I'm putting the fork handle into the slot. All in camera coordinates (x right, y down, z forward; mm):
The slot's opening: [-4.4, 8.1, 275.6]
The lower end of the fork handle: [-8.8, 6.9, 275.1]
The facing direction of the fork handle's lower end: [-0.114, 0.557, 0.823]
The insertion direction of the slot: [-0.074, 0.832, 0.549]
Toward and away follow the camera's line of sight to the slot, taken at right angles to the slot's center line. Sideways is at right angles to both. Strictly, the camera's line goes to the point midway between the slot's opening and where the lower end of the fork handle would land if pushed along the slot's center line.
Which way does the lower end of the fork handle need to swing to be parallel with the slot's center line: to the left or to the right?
Right
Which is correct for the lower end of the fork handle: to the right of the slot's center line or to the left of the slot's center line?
Left
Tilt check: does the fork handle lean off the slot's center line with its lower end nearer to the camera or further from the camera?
Further
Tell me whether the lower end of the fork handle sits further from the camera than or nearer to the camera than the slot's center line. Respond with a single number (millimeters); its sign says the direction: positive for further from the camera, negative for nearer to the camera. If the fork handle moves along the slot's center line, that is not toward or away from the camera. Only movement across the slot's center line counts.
0.1
